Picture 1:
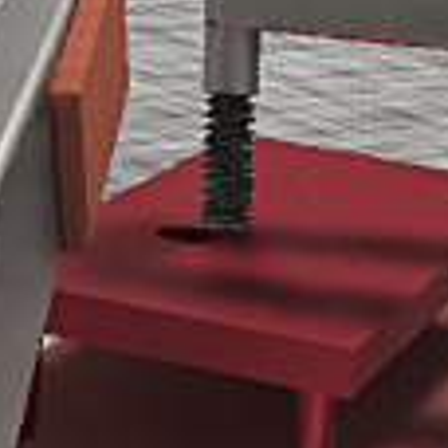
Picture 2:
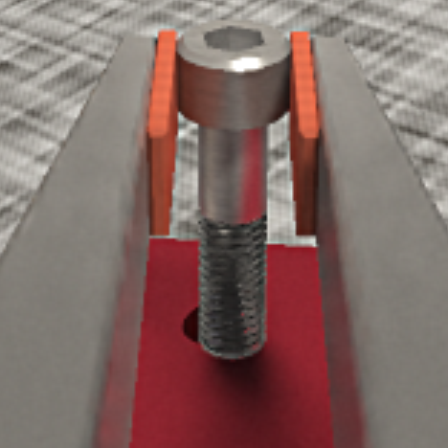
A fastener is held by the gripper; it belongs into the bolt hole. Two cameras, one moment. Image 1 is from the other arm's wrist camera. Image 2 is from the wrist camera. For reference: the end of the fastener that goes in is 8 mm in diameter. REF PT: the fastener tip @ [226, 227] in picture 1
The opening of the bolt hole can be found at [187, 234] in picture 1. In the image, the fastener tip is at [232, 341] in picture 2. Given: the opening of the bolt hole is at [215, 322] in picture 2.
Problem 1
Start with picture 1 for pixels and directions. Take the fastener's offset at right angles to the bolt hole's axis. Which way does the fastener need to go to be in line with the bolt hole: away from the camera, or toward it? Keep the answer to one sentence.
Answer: It needs to go toward the camera.
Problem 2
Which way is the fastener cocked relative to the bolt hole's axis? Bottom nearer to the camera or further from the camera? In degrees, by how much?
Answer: Nearer, 10°
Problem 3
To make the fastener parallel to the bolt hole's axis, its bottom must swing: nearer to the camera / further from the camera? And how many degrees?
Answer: Further, 10°
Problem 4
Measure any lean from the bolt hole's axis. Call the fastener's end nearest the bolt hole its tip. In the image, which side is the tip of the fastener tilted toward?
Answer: Right
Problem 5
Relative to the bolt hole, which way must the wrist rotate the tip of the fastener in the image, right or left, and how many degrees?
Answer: Left, 4 degrees
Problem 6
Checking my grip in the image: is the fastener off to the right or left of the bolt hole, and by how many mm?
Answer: Right, 5 mm
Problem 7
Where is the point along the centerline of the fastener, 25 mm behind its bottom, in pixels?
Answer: [232, 44]
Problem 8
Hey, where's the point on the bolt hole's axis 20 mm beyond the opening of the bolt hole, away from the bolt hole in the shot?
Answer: [200, 91]
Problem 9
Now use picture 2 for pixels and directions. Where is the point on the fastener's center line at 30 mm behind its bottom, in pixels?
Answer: [233, 116]
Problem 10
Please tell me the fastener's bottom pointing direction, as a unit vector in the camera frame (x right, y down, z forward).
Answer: [-0.01, 0.90, 0.45]
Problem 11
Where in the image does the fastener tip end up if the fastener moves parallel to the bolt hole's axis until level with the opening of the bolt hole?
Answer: [233, 347]
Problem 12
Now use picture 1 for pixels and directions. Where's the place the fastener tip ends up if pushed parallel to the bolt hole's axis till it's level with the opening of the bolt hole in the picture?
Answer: [226, 233]
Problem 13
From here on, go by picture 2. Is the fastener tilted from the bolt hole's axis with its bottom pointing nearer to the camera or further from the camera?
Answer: Nearer
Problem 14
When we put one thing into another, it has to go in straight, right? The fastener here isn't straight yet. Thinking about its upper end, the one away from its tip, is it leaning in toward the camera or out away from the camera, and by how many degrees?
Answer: Out away from the camera, 3 degrees.
